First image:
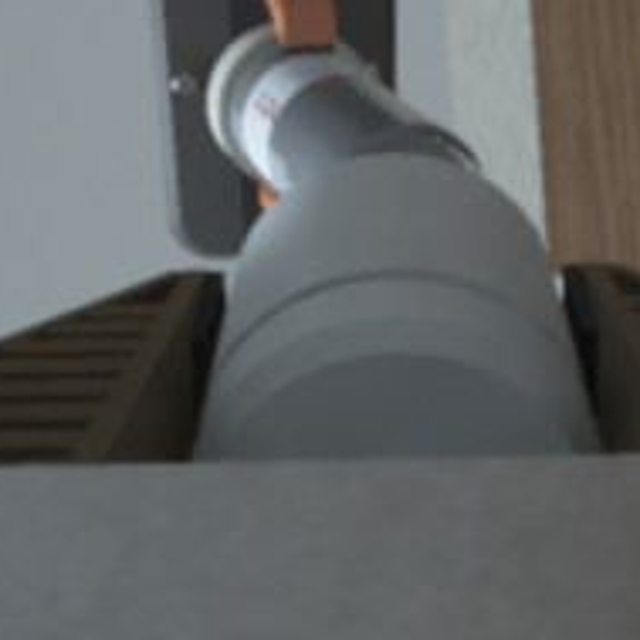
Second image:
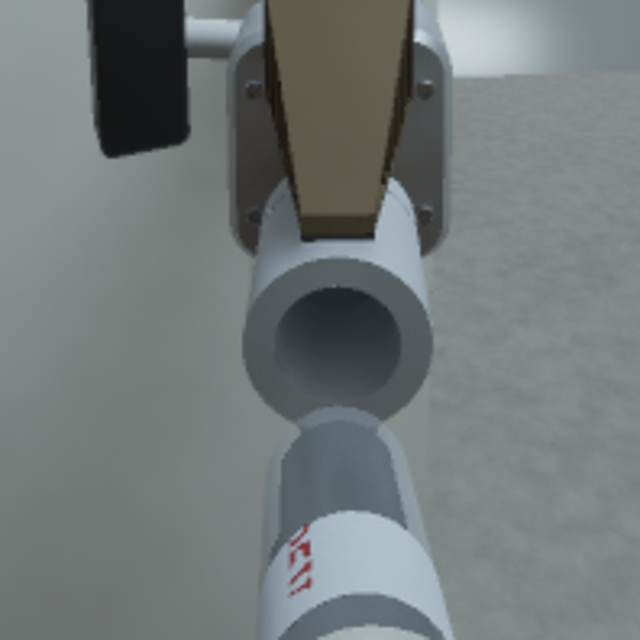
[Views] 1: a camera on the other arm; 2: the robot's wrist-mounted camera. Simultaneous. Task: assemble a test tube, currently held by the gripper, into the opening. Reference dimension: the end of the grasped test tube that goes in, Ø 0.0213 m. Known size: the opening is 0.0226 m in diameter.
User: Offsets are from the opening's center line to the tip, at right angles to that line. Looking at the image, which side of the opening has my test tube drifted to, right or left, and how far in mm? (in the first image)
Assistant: Right, 2.1 mm
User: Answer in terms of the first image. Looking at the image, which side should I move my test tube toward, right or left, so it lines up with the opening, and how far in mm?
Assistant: Left, 2.1 mm
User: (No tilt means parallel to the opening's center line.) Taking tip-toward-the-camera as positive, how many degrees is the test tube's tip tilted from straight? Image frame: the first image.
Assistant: 3 degrees
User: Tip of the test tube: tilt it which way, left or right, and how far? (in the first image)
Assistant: 19° to the left
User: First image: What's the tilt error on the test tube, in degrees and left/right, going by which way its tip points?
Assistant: 19° right
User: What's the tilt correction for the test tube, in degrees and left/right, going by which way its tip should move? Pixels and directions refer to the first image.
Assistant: 19° left
